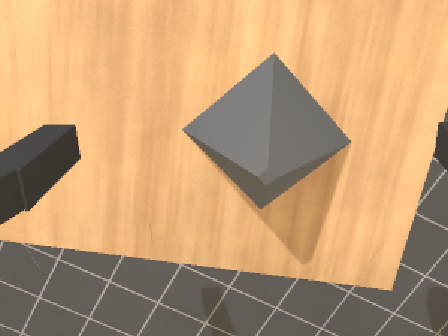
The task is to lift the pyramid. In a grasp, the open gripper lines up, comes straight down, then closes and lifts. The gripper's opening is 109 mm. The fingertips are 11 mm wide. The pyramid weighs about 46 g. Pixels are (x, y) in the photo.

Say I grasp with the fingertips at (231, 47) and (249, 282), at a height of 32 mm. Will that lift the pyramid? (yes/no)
no
